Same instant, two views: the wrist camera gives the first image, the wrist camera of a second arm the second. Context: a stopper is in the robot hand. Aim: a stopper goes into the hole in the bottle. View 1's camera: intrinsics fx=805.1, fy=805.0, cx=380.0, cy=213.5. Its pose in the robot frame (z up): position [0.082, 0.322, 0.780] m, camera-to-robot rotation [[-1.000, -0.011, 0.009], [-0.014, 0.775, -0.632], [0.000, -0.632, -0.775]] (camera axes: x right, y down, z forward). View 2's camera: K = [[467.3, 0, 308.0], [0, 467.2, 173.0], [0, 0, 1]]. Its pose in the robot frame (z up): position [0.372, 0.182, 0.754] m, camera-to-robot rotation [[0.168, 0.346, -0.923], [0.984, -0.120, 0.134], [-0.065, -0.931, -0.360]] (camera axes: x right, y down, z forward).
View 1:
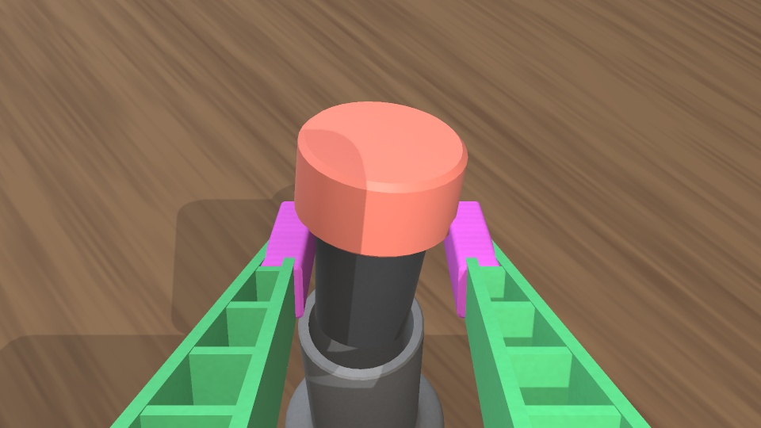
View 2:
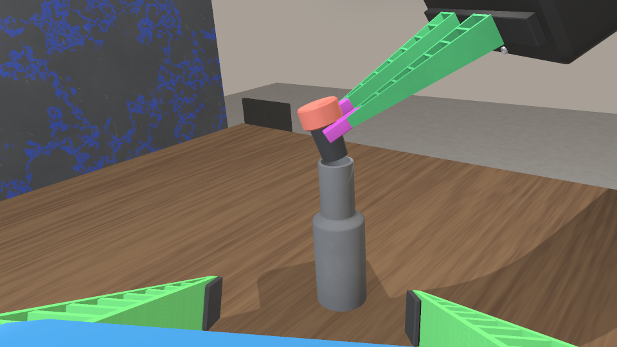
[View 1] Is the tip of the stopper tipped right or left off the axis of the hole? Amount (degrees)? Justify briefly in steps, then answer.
Tip at (361, 315)
30 mm back along its center line: (378, 180)
If it were straight, that would be at (358, 212)
The difference has a component of 22.3 px right
At about 6.23 px/mm, that's 22.3 / 6.23 = 3.6 mm
Its back end leans asin(3.6 / 30) = 7° that way, so its tip points left
=> Left, 7 degrees

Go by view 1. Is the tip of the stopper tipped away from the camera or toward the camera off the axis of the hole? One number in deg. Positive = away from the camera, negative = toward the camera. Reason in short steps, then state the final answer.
If it were straight, the stopper would be seen about 32° from end-on
It's seen about 47° from end-on
Its back end leans 47 - 32 = 15° away from the camera, so its tip points toward the camera
=> -15
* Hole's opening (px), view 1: (361, 322)
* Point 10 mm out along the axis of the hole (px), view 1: (360, 292)
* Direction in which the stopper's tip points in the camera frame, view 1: [-0.11, 0.81, 0.58]
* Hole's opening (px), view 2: (335, 160)
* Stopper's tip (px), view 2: (335, 157)
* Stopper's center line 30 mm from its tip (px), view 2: (320, 114)
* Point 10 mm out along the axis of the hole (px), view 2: (334, 146)
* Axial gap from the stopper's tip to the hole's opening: 2.6 mm
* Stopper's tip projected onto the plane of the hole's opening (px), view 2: (335, 160)
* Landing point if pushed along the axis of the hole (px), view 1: (361, 322)
